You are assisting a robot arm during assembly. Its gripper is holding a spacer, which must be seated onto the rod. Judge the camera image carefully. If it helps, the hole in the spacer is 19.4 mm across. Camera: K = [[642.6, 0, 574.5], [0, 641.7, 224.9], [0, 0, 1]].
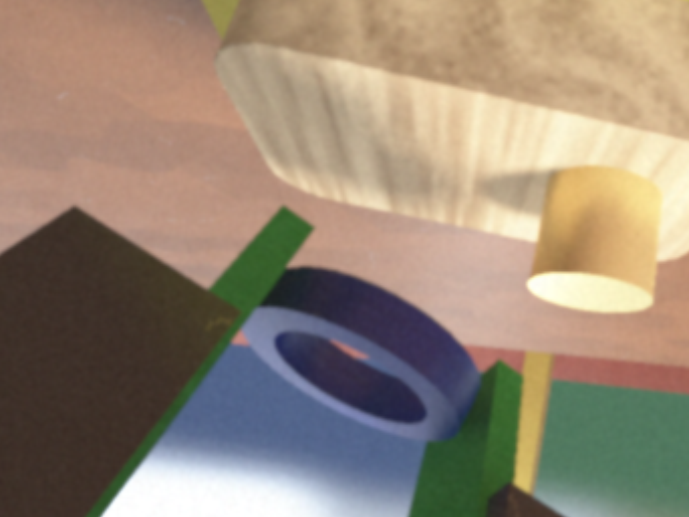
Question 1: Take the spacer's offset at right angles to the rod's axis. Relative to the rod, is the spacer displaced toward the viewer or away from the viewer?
Toward the viewer
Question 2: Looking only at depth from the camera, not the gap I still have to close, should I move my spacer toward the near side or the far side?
Toward the far side.
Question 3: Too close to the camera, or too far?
Too close.
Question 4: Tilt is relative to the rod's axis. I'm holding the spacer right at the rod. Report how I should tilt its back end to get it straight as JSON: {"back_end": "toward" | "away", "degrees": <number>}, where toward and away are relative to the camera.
{"back_end": "away", "degrees": 15}
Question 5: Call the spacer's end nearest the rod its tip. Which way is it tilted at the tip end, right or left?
right
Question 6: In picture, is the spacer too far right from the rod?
No
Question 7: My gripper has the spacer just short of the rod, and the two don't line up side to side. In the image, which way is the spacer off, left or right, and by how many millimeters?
Left, 26.6 mm
